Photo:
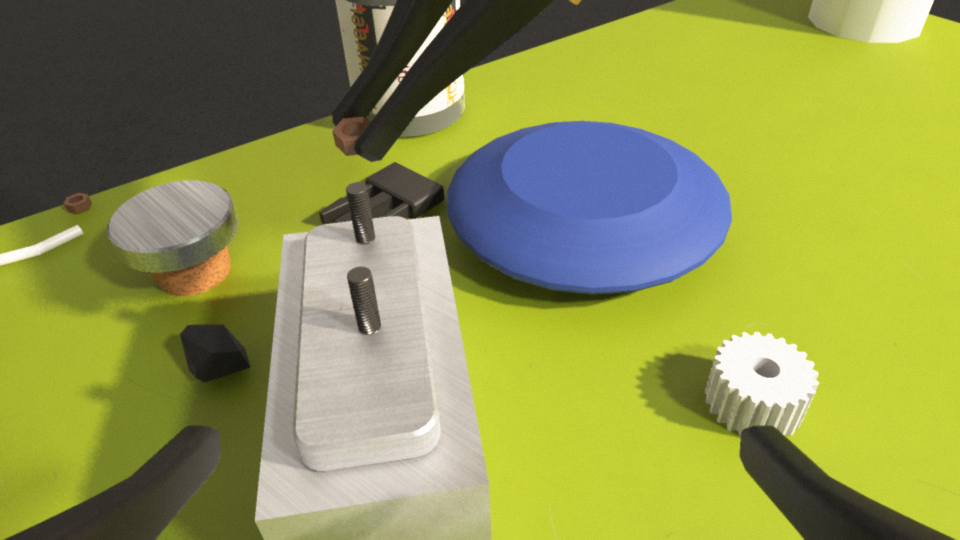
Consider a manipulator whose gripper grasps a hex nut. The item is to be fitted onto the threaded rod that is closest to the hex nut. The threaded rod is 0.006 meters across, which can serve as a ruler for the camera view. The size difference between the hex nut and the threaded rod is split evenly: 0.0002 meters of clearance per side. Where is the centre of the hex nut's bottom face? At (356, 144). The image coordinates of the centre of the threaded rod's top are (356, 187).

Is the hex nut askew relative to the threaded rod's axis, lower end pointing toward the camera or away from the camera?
Away
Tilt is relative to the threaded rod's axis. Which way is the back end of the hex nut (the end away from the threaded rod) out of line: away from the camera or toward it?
Toward it
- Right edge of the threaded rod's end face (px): (366, 186)
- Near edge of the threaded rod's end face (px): (357, 193)
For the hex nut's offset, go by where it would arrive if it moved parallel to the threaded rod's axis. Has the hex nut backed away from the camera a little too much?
Yes
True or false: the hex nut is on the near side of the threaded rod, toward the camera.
False
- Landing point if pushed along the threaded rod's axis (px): (362, 180)
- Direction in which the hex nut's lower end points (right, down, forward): [0.02, 0.65, 0.76]
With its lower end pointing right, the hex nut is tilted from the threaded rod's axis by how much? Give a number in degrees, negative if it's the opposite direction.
1
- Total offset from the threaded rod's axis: 3.6 mm
